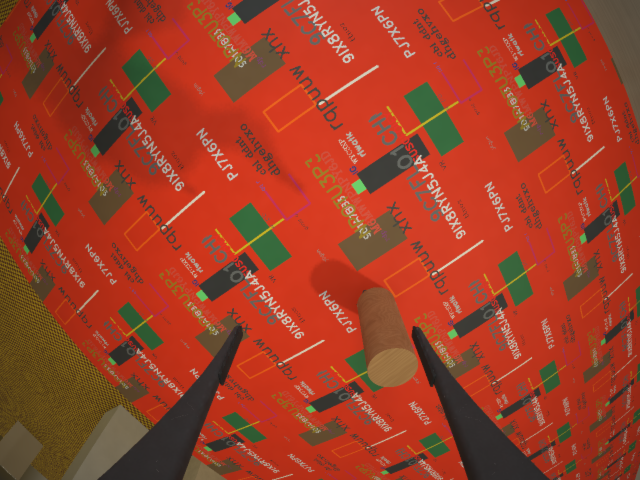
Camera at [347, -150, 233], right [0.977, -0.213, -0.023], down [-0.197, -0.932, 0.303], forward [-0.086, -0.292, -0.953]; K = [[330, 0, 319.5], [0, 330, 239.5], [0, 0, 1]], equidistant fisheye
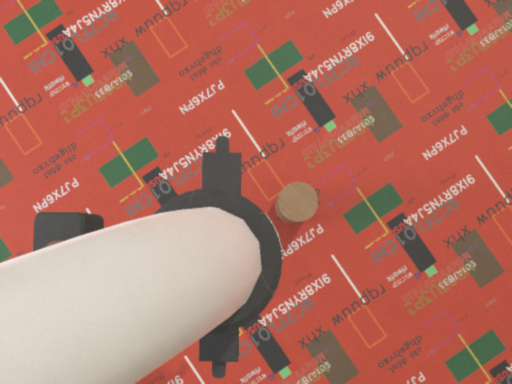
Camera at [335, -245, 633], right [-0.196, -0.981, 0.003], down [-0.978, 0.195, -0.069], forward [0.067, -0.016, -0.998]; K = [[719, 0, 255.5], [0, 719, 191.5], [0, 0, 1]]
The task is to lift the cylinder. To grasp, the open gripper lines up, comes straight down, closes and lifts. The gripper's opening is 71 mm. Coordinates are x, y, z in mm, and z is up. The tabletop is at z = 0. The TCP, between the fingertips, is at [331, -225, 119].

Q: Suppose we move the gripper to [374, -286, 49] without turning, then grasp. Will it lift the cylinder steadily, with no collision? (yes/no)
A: yes

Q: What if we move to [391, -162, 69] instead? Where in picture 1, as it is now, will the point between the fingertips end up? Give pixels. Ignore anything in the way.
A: [418, 146]

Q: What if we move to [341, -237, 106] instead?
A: [355, 334]

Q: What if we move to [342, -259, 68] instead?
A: [357, 328]

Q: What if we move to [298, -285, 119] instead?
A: [289, 432]

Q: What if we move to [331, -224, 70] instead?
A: [327, 282]

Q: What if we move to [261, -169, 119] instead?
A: [134, 239]

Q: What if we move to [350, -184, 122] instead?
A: [356, 233]

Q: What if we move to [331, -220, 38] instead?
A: [325, 253]
